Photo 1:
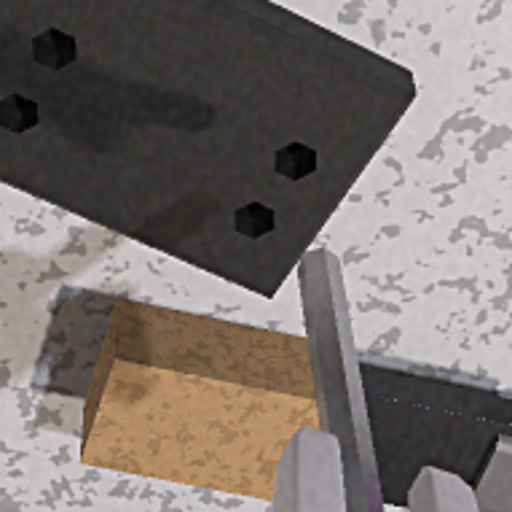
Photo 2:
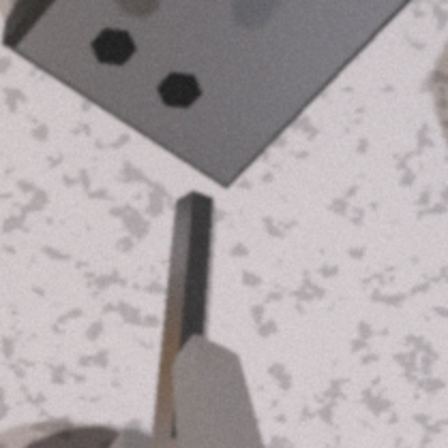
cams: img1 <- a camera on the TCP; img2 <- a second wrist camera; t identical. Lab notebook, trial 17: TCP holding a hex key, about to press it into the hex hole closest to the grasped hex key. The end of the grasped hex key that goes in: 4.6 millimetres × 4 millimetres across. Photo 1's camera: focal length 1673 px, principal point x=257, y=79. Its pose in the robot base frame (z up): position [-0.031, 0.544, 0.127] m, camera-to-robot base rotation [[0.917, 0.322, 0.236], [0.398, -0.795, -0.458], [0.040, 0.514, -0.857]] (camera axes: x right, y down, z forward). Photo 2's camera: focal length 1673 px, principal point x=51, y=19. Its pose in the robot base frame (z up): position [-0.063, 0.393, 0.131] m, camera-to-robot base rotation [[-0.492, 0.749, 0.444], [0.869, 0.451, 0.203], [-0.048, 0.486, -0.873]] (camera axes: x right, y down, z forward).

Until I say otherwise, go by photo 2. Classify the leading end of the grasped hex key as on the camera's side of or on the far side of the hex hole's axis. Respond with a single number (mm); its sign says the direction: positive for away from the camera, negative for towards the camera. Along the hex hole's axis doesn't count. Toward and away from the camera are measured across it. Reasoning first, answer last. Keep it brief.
Photo 2: tip at x=196, y=206, hex hole at x=179, y=90
Photo 1: tip at x=317, y=261, hex hole at x=295, y=161
Let g be the gap along the axis, d the offset away from photo 2's camera, and s the offset to the right in photo 2
s ≈ 1.3 mm
In photo 2 it looks 12.2 mm out along the axis: 0.52 g + 0.85 d - 0.01 s = 12.2
In photo 1 it looks 1.2 mm across the axis (right is positive): 1.0 d - 0.08 s = 1.2
Solving: g = 21.4 mm, d = 1.3 mm
Final answer: 1.3

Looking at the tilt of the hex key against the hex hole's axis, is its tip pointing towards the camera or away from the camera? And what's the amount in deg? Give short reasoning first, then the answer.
If it were straight, the hex key would be seen about 36° from end-on
It's seen about 37° from end-on
Its rear end leans 37 - 36 = 1° away from the camera, so its tip points towards the camera
Final answer: 1° towards

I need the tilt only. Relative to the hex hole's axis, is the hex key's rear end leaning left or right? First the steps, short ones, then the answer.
Tip at x=196, y=206
30 mm back along its center line: x=179, y=407
If it were straight, that would be at x=205, y=401
The difference has a component of 26.3 px left
At about 11.23 px/mm, that's 26.3 / 11.23 = 2.3 mm
Its rear end leans asin(2.3 / 30) = 4° that way, so its tip points right
Final answer: Left

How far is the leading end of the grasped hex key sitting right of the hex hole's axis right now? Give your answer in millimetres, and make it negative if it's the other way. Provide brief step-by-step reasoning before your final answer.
Tip at x=196, y=206, hex hole at x=179, y=90
Gap along the axis ≈ 21.2 mm
Pushed straight in, it lands at x=191, y=99
Its miss has a component of 11.5 px right
Scale that way ≈ 8.67 px/mm
Offset = 11.5 / 8.67 = 1.3 mm
Final answer: 1.3

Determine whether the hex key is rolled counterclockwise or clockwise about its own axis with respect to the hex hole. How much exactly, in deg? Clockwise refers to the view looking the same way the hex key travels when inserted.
14° clockwise

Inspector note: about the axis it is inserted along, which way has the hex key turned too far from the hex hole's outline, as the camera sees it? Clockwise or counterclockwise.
clockwise
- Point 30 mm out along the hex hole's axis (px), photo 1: x=312, y=327
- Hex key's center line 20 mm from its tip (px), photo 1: x=340, y=402
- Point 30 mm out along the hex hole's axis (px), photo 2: x=184, y=246
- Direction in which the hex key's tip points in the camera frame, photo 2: [0.12, -0.51, 0.85]
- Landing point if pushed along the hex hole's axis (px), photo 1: x=304, y=149

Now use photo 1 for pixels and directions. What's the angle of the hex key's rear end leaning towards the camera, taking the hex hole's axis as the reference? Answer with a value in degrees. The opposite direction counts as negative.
-4
